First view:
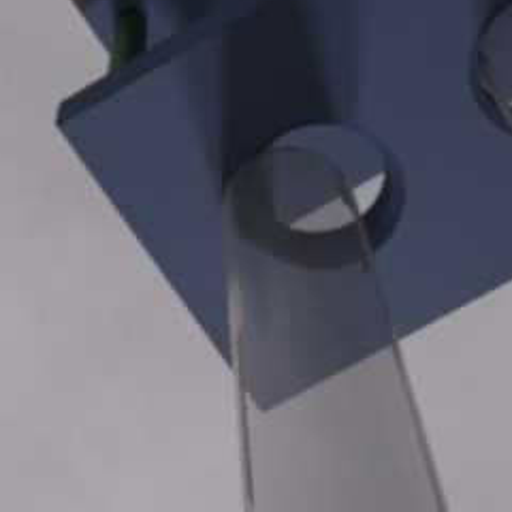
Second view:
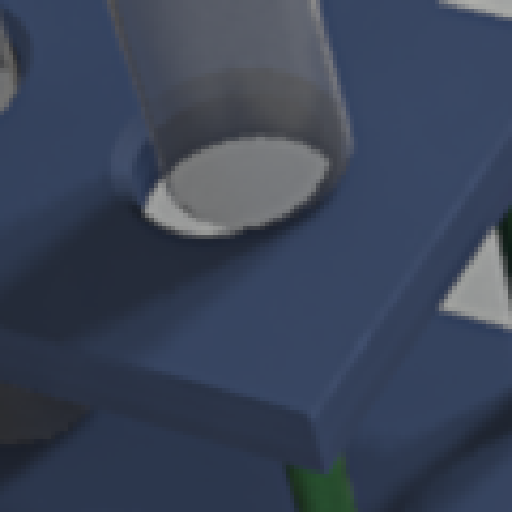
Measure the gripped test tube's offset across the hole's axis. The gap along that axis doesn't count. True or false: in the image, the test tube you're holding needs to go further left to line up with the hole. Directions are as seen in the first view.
False

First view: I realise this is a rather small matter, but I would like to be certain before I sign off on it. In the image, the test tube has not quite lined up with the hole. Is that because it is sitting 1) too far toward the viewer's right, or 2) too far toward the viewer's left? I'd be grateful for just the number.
2
